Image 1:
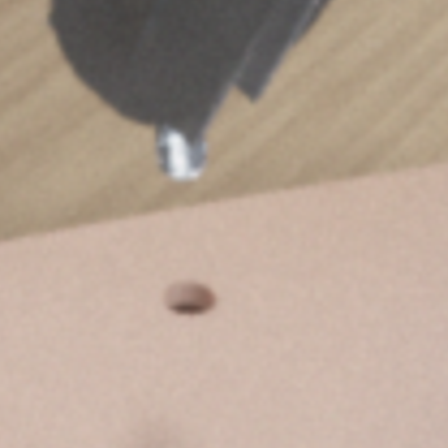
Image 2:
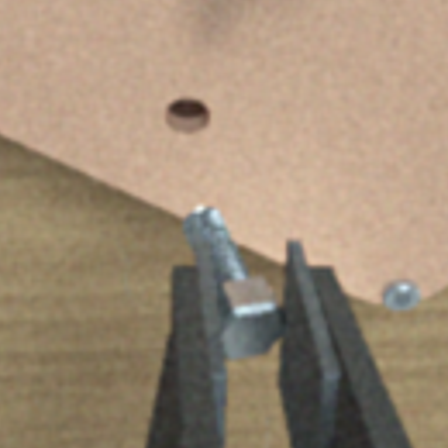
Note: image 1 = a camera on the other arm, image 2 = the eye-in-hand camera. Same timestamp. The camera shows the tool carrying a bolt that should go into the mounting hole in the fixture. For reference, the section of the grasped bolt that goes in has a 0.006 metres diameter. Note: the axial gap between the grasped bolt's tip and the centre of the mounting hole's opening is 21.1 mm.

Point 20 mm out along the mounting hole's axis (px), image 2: [184, 210]
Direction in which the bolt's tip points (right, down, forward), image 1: [0.11, 0.43, 0.89]
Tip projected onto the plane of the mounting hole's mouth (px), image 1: [169, 304]
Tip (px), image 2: [201, 222]
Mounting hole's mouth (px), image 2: [187, 116]
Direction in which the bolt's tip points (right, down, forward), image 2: [-0.25, -0.68, 0.69]
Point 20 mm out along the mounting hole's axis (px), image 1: [200, 164]
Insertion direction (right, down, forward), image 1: [-0.01, 0.67, 0.74]

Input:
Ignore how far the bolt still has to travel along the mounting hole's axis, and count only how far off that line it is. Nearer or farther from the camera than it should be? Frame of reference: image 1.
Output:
nearer

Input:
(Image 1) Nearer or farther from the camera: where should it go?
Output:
farther

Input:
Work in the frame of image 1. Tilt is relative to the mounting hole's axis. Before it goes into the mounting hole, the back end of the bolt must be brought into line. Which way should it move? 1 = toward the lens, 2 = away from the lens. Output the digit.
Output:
2
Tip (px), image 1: [181, 161]
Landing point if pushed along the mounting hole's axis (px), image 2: [203, 122]
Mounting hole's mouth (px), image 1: [188, 298]
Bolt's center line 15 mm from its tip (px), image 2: [234, 293]

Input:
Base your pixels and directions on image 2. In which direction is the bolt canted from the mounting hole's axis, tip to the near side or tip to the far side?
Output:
Far side

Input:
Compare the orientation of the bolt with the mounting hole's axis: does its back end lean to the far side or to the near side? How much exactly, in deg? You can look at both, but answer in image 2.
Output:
5° to the near side
